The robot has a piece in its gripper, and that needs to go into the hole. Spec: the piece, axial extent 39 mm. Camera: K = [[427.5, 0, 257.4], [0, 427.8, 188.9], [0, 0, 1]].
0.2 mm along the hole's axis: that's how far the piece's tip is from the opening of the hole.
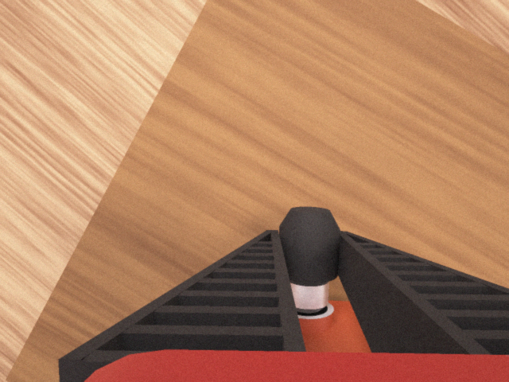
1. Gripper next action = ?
It's lined up and straight, so push it straight in.
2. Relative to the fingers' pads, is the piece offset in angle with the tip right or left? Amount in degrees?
left, 1°
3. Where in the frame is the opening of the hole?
(305, 307)
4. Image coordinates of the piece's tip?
(306, 306)
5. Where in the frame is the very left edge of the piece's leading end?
(291, 305)
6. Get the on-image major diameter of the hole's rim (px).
44 px
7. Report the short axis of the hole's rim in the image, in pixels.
17 px
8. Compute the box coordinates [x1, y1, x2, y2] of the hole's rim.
[284, 299, 327, 316]
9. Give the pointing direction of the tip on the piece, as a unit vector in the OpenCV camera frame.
[-0.03, 0.99, 0.13]
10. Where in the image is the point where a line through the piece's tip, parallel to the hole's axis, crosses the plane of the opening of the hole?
(306, 307)
